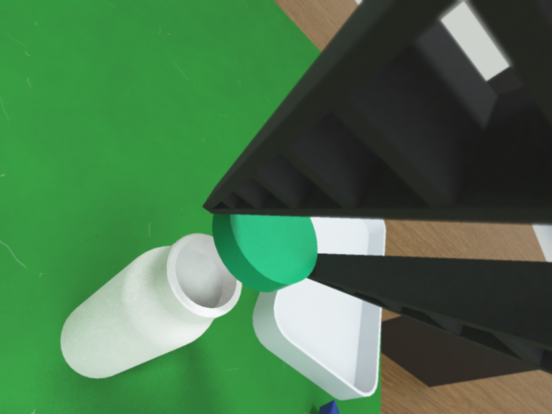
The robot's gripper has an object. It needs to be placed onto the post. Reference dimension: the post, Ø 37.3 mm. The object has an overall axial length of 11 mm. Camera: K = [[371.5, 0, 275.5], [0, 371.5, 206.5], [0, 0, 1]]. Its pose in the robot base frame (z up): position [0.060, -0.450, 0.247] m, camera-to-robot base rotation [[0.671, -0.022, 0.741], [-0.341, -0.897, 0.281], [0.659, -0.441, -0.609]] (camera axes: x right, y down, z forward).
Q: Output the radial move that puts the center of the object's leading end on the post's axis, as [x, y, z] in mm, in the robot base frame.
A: [-4.7, -2.4, 0.0]
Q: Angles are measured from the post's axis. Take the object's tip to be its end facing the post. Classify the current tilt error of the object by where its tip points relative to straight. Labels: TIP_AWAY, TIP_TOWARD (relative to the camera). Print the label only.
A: TIP_AWAY
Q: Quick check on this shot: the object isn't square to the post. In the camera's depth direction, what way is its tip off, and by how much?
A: Away from the camera, 2°
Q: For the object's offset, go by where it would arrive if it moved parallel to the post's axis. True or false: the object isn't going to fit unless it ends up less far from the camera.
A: True
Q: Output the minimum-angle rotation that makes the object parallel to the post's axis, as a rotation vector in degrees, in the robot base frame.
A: [-2, 2, 0]
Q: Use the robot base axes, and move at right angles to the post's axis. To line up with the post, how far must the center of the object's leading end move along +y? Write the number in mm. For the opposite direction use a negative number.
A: -2.4
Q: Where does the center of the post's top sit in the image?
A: (207, 272)
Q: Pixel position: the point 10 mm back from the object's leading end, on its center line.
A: (274, 229)
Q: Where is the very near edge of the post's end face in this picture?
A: (176, 292)
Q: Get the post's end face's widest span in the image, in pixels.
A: 84 px
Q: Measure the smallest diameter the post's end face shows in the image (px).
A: 68 px
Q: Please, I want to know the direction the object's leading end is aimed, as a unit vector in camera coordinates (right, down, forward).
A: [-0.65, 0.41, 0.64]
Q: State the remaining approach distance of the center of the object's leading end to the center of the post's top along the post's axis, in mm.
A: 30.3 mm
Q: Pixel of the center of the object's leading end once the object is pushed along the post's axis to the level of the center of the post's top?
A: (214, 265)
